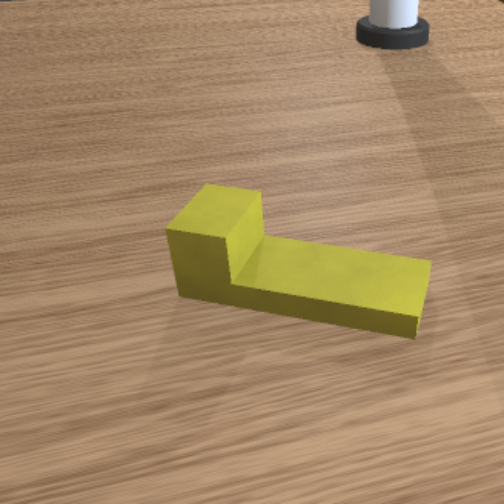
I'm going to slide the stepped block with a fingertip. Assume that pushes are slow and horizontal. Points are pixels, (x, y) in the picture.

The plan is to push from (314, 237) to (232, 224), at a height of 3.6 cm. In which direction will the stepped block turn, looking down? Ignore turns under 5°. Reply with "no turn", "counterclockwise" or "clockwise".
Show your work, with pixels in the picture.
In the picture, it goes mostly left.
The center of mass is at (278, 263). Projected to the push's height, it's at (276, 230).
The push's line passes through the center of mass.
Pushing left, through the center of mass, slides it with almost no turn.
Answer: no turn
